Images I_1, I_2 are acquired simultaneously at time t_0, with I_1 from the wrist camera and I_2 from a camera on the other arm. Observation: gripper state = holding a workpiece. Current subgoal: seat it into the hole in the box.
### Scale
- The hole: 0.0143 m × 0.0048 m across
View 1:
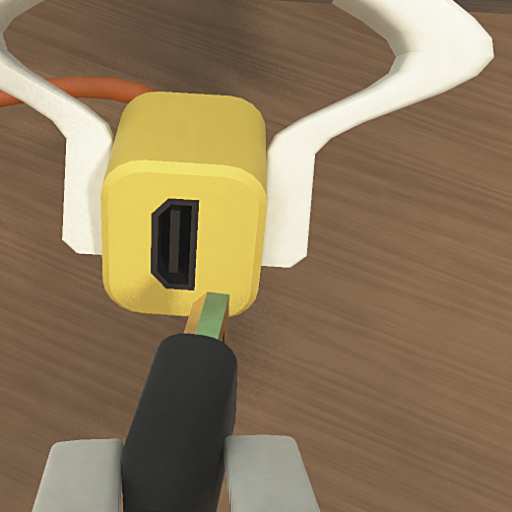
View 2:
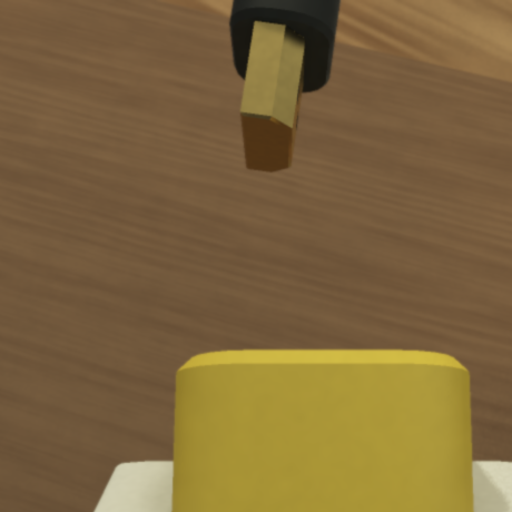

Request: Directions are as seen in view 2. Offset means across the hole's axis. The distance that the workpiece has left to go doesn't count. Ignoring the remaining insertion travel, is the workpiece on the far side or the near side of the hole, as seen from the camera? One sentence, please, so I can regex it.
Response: It is on the near side.

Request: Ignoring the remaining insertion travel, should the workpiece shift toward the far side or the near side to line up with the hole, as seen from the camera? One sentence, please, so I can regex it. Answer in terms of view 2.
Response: It should shift toward the far side.

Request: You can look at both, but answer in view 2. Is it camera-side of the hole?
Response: Yes.

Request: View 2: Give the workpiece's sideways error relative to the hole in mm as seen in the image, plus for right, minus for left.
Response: -6.3 mm

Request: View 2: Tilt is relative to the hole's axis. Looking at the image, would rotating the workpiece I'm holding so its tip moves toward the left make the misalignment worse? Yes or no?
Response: Yes

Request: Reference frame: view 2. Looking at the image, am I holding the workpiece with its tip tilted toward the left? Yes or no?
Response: Yes

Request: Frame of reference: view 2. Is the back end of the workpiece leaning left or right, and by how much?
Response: Right, 8°
